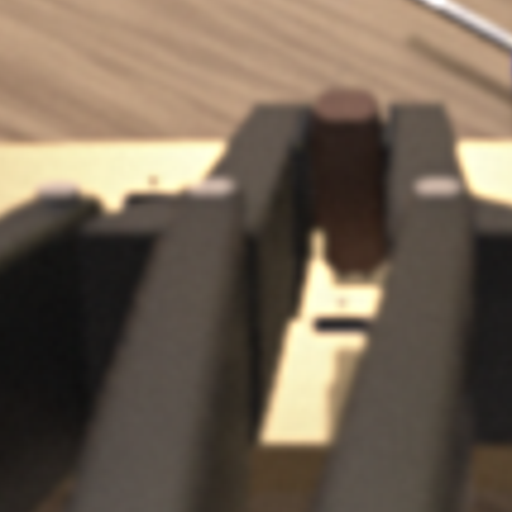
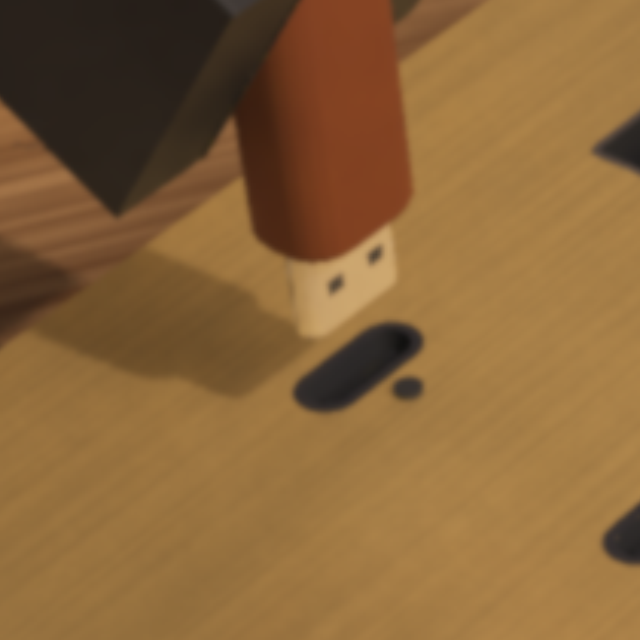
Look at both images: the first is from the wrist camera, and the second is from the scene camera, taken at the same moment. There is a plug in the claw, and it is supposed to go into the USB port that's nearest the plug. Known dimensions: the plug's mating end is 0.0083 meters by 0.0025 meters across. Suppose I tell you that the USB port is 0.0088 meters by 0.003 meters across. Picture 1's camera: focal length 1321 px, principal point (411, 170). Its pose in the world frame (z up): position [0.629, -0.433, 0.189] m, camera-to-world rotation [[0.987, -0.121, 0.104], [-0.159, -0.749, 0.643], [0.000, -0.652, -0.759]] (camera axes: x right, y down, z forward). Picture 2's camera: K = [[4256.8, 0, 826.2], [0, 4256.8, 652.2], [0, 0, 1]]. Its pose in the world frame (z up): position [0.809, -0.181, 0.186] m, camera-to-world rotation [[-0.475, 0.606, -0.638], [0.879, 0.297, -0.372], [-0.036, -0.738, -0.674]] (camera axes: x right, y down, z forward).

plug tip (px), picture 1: (356, 283)
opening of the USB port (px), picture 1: (341, 324)
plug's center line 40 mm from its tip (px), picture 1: (346, 107)
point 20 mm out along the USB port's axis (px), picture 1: (335, 248)
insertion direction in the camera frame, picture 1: [0.00, 0.65, 0.76]
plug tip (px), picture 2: (346, 304)
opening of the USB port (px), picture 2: (358, 367)
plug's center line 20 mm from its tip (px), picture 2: (309, 39)
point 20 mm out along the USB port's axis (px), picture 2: (323, 112)
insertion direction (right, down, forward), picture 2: [0.04, 0.74, 0.67]
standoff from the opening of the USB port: 7.8 mm
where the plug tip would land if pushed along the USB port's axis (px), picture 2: (360, 400)
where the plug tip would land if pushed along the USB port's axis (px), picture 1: (357, 311)

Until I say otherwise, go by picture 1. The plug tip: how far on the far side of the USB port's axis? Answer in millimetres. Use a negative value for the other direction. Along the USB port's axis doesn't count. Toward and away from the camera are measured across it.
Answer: 2.2

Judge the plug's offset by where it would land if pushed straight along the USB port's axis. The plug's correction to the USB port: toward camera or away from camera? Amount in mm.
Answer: Toward camera, 2.2 mm.

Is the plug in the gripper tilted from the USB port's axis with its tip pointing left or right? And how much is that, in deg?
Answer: 0°
